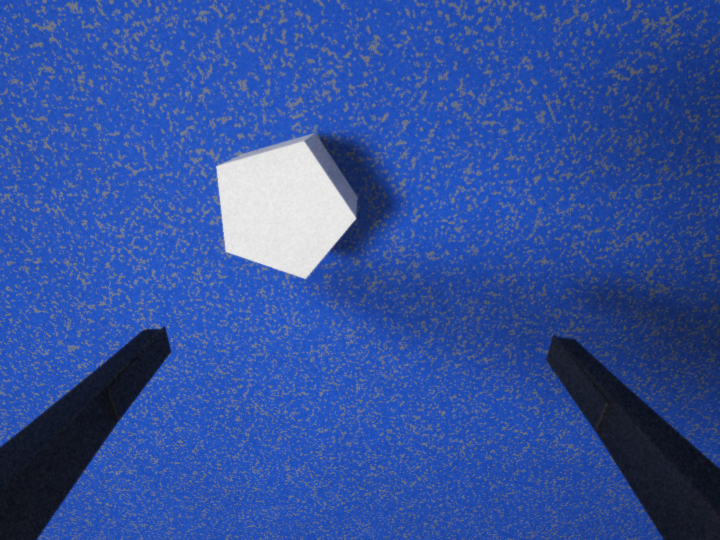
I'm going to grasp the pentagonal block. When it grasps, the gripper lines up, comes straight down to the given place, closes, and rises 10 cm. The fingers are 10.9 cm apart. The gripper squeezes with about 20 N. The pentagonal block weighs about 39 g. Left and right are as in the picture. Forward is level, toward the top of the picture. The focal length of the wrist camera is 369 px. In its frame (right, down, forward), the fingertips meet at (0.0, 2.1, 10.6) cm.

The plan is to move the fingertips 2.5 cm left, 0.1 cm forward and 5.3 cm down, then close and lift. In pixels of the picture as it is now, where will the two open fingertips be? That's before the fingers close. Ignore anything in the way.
(168, 260) and (430, 266)

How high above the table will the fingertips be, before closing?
0.9 cm

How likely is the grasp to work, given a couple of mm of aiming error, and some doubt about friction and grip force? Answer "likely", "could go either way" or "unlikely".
unlikely
